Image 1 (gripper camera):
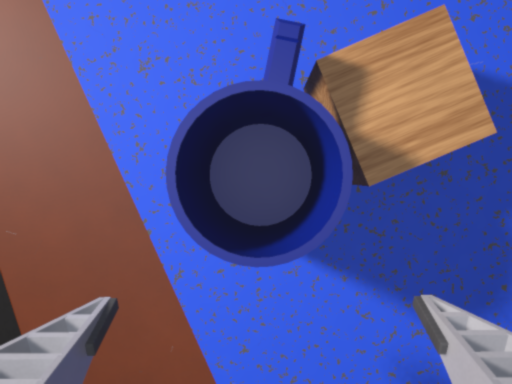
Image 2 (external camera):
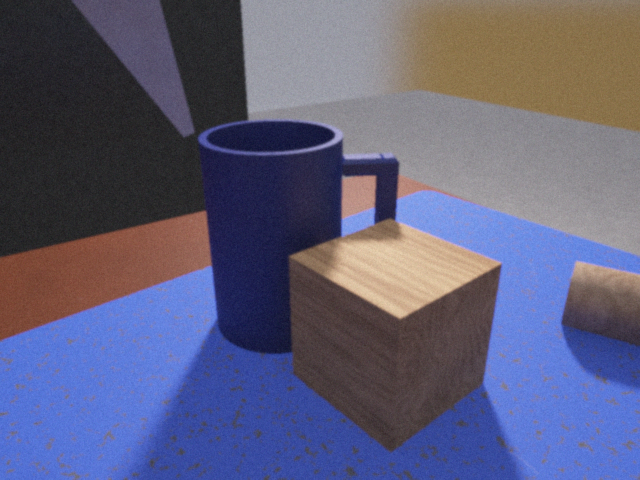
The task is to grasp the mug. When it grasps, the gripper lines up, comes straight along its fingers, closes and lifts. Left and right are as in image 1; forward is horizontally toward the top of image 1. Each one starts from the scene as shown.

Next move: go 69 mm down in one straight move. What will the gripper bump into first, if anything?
Nothing

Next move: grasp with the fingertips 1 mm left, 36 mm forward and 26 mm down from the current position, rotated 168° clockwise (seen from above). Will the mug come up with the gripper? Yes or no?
Yes

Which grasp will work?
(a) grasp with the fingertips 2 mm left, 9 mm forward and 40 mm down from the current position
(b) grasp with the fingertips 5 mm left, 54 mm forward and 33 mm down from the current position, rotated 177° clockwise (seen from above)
(b)
